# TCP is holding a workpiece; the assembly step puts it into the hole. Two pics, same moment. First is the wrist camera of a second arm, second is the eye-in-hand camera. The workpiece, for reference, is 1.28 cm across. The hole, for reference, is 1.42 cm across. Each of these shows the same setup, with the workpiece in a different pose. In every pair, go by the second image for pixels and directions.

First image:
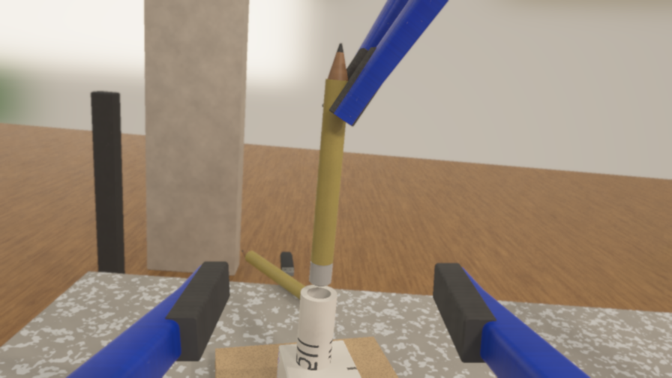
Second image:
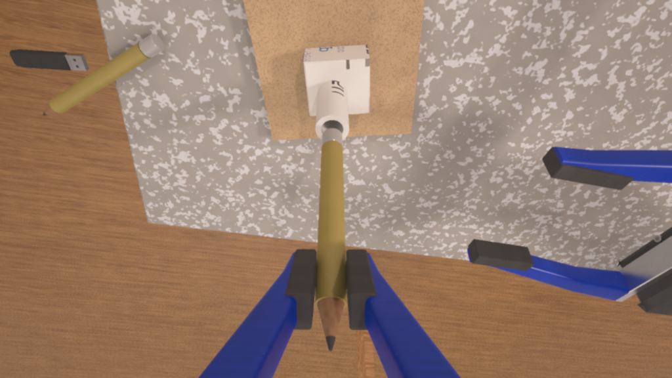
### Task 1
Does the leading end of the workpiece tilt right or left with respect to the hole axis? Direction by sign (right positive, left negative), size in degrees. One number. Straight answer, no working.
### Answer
0.0
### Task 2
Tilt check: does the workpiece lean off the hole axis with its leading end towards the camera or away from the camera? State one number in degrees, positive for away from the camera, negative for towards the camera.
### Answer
0.0
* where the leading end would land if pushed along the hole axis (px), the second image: (332, 129)
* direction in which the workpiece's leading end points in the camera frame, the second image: [0.00, -0.69, 0.72]

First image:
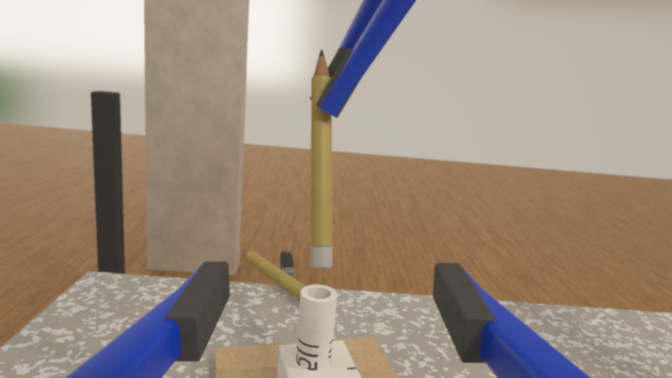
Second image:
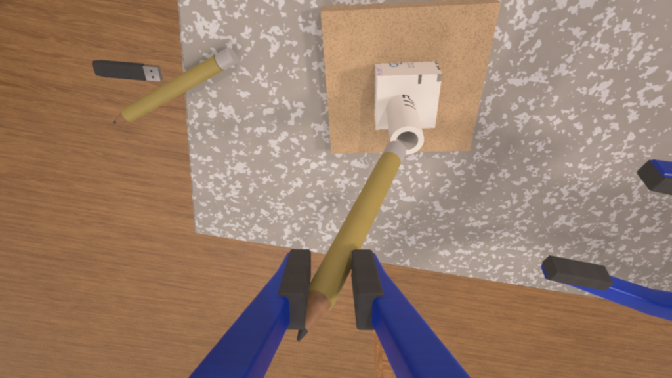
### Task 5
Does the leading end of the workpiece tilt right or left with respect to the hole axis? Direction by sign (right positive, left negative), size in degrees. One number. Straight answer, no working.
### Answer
+19.6
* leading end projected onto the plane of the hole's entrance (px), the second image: (394, 138)
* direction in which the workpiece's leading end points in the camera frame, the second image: [0.39, -0.60, 0.70]

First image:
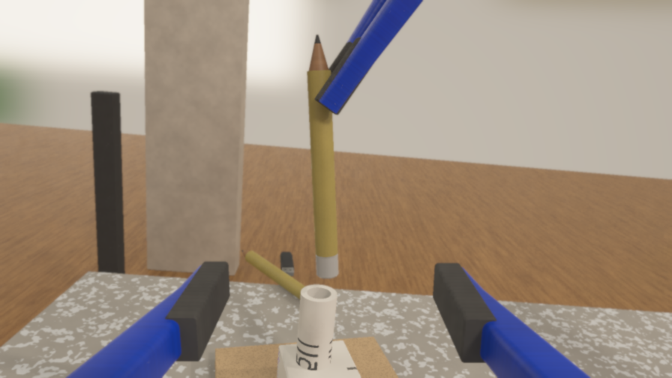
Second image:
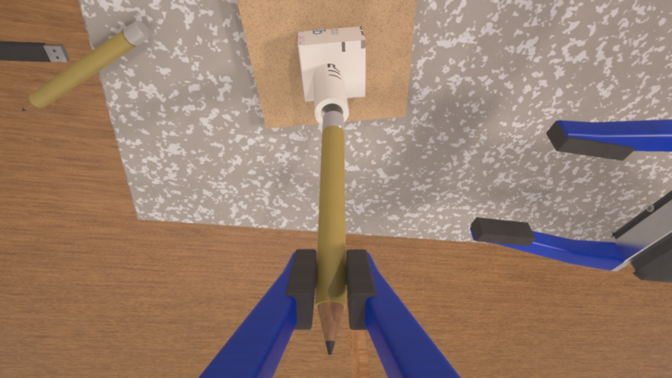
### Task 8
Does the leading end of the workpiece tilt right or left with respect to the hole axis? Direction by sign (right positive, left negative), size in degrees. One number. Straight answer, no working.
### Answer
+4.6
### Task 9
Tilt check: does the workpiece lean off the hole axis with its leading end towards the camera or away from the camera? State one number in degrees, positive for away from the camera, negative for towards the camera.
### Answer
-6.1
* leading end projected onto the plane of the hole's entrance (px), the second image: (332, 107)
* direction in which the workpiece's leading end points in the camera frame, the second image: [0.01, -0.78, 0.62]

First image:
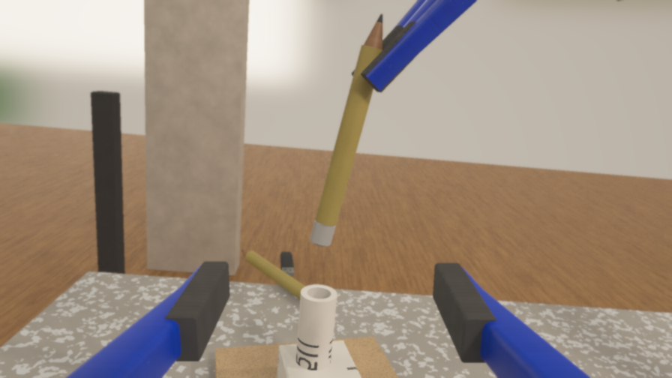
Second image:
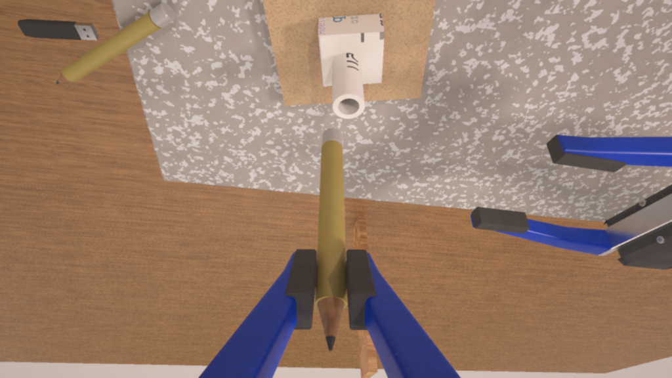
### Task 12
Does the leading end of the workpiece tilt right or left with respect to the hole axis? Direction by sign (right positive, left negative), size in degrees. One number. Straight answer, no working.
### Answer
+0.6
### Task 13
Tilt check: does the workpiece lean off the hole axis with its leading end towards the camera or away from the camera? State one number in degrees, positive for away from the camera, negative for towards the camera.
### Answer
+10.3
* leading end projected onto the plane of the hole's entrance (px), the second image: (331, 106)
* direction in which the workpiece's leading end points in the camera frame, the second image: [0.00, -0.69, 0.72]
